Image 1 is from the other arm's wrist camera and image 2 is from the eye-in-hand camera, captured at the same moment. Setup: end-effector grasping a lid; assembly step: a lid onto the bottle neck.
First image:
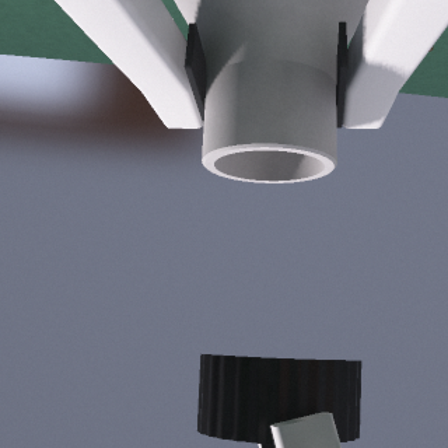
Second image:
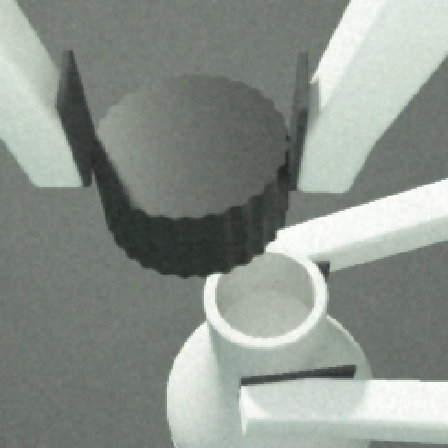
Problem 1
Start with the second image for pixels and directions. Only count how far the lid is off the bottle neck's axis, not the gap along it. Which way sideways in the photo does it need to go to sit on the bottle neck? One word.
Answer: right

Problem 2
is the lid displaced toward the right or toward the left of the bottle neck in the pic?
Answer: toward the left

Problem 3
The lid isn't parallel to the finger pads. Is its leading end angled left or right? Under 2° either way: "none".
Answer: Right

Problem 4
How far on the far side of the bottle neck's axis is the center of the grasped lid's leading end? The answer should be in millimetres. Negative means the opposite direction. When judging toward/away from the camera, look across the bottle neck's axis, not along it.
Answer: -3.0

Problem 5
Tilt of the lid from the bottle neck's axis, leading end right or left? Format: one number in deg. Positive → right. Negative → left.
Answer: -1
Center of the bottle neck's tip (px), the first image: [269, 166]
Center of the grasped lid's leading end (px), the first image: [281, 358]
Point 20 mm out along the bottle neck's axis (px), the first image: [267, 262]
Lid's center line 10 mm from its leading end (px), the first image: [279, 403]
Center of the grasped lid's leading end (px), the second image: [197, 202]
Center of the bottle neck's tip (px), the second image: [265, 293]
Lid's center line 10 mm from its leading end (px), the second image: [192, 167]
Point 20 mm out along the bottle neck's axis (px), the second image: [262, 243]
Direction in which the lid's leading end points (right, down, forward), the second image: [0.03, 0.64, 0.77]
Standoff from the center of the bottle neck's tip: 39.4 mm
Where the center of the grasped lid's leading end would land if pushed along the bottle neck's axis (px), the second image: [213, 310]
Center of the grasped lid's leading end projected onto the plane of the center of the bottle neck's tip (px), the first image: [282, 181]
